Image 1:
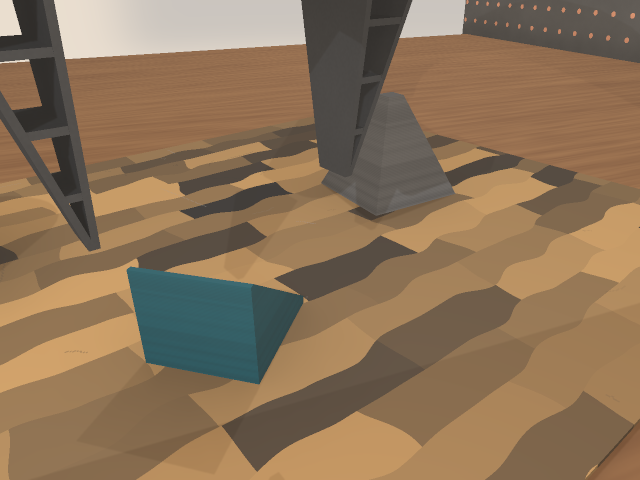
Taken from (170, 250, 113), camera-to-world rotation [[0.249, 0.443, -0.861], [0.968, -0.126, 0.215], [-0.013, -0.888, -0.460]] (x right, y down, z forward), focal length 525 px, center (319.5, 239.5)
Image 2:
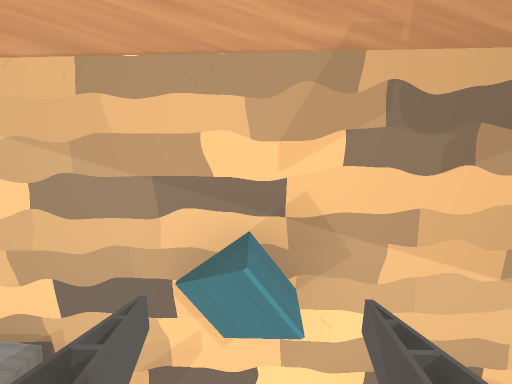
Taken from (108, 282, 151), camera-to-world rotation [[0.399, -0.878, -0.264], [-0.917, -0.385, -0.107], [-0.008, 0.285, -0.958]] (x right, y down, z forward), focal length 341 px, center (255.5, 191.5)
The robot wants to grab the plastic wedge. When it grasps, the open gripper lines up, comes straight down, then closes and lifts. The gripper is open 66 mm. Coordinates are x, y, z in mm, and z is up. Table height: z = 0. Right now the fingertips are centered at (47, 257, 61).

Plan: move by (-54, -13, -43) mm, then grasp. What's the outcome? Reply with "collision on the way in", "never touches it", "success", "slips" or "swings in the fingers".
never touches it

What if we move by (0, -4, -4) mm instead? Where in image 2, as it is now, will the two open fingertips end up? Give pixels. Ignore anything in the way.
(165, 308) and (371, 311)

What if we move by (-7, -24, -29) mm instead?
(221, 302) and (385, 304)

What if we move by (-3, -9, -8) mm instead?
(179, 314) and (375, 317)

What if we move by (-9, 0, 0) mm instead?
(138, 335) and (349, 338)
